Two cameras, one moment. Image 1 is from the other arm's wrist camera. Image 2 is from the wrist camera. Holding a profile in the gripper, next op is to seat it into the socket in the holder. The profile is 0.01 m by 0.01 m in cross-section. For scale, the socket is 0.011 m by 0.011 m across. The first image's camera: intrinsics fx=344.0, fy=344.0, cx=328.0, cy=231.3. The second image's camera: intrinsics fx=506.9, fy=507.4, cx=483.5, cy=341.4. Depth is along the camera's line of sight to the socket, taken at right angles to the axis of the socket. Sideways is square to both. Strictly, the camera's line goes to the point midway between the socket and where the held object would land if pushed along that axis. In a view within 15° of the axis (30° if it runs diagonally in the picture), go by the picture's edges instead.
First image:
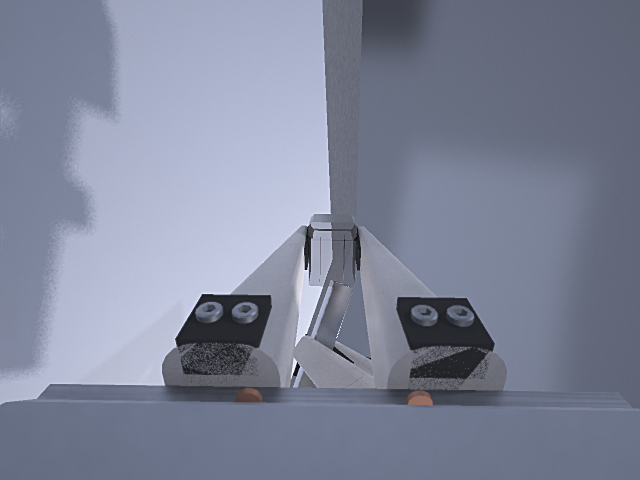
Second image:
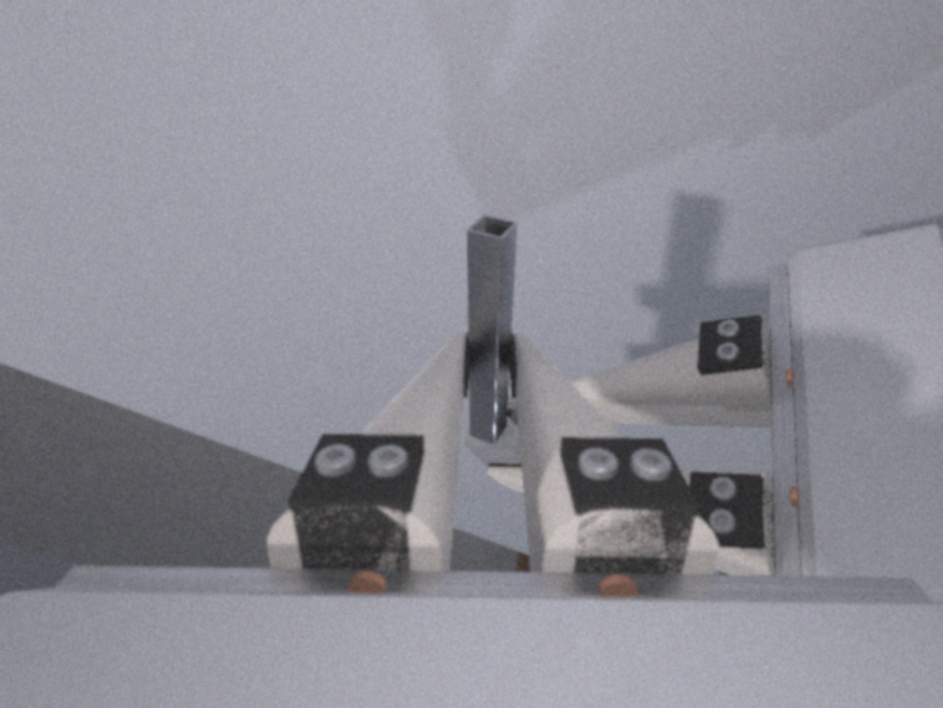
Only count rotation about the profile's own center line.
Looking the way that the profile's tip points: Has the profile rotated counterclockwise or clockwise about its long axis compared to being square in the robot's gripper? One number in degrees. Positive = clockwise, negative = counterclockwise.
25
